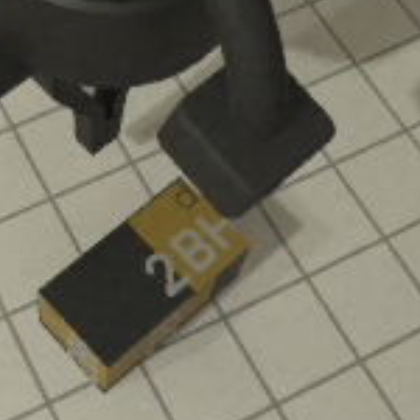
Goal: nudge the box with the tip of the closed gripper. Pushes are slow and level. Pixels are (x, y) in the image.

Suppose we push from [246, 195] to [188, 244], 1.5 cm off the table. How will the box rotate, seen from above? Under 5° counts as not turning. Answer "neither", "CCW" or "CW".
neither
